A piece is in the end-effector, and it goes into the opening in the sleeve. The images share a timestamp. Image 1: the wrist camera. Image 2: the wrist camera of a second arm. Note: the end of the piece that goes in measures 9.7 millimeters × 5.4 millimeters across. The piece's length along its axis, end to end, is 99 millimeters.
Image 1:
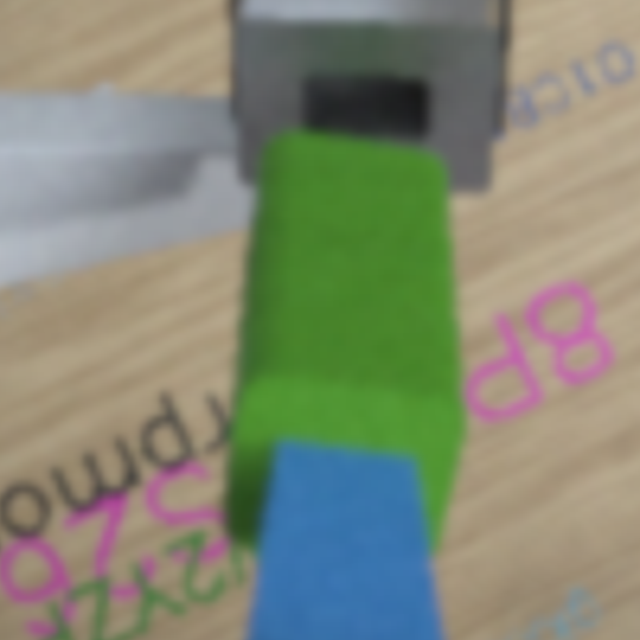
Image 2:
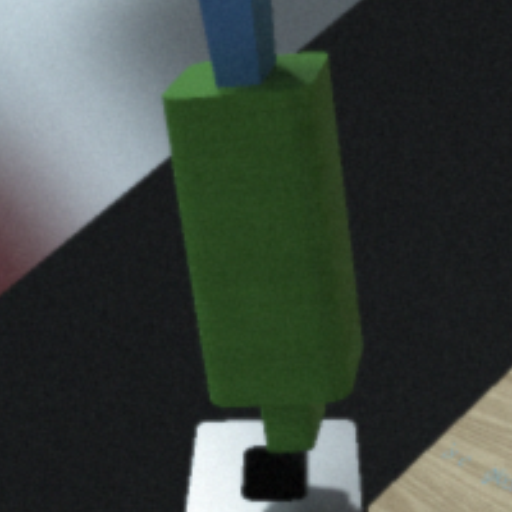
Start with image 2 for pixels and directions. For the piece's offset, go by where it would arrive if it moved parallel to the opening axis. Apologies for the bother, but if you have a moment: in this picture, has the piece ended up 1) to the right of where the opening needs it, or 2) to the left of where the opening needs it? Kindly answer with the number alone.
1
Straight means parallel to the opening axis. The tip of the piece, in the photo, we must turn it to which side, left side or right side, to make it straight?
left
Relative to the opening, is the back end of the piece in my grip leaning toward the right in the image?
No
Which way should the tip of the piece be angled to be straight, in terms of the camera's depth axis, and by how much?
Away from the camera, 2°
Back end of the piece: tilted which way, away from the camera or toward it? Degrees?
Away from the camera, 2°
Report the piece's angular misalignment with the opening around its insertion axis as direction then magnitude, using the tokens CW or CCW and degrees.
CW 9
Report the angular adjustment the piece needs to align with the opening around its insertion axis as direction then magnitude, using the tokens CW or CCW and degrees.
CCW 9
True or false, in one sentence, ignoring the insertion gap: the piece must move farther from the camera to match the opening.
True, it must move farther from the camera.
